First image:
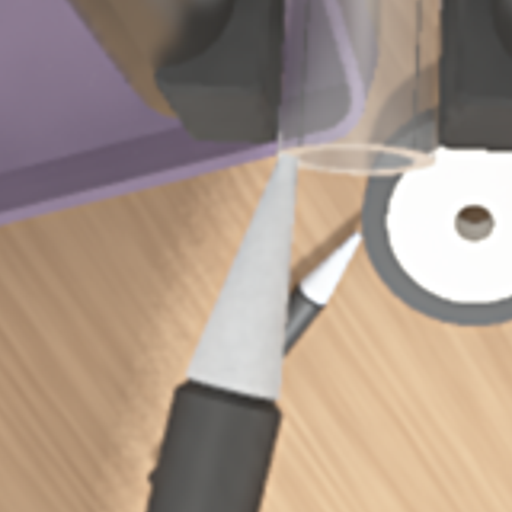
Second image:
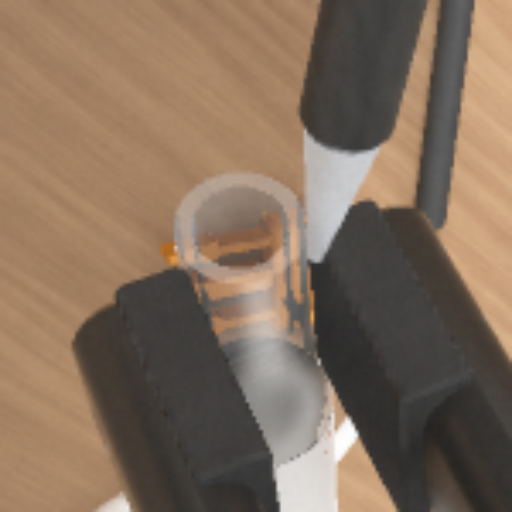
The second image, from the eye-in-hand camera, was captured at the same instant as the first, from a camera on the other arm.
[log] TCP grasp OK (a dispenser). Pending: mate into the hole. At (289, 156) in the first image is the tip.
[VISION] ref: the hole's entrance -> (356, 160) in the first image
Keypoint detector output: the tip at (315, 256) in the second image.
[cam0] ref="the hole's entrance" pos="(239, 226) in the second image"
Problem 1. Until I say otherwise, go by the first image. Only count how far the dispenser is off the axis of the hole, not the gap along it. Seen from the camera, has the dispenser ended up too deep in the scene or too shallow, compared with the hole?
Too shallow

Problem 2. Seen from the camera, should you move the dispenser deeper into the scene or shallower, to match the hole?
Deeper

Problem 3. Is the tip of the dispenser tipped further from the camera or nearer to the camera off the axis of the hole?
nearer

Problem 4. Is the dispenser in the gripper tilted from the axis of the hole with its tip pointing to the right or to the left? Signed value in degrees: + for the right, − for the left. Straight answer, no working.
12

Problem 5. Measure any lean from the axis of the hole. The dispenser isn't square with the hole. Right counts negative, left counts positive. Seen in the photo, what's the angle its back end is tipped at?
12°

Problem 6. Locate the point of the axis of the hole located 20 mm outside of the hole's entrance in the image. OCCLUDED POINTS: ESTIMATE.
(347, 418)

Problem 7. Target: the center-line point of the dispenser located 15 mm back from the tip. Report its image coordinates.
(240, 354)

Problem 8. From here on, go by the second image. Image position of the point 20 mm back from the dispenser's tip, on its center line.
(350, 102)

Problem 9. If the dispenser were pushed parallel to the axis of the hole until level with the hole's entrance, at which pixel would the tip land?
(315, 262)

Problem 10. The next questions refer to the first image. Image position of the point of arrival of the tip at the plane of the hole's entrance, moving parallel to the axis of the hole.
(290, 141)

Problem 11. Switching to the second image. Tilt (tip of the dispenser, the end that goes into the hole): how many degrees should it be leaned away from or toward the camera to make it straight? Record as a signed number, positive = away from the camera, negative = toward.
7°

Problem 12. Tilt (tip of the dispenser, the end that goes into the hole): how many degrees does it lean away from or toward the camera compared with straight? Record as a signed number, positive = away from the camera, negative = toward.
-7°
